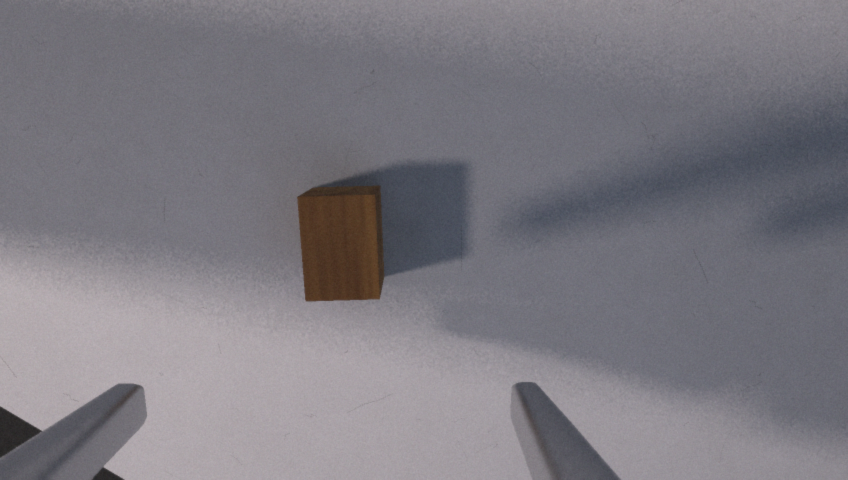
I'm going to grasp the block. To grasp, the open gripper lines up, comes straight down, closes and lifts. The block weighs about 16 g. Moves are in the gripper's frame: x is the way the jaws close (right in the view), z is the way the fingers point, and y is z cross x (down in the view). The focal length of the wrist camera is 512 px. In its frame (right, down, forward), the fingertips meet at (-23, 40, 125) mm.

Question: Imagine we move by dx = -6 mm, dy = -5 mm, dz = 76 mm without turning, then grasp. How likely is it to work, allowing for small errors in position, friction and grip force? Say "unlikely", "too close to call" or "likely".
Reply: likely

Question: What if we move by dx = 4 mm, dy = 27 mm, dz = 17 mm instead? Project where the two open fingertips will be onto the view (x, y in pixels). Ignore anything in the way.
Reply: (199, 455) and (509, 454)

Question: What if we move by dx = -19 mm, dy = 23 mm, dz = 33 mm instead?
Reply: (147, 413) and (429, 412)
